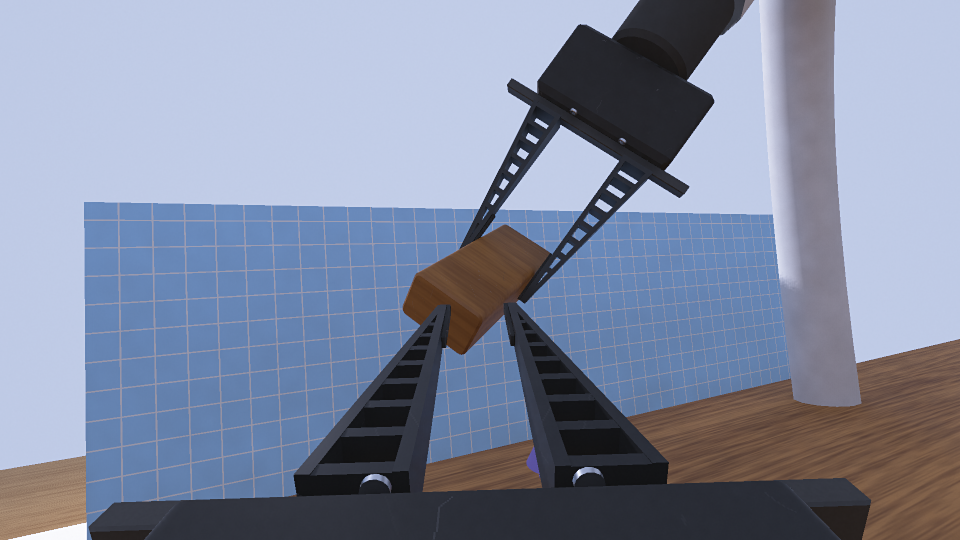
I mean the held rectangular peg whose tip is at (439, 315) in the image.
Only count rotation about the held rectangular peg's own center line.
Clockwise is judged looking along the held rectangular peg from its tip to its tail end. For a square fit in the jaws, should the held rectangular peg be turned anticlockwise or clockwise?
clockwise
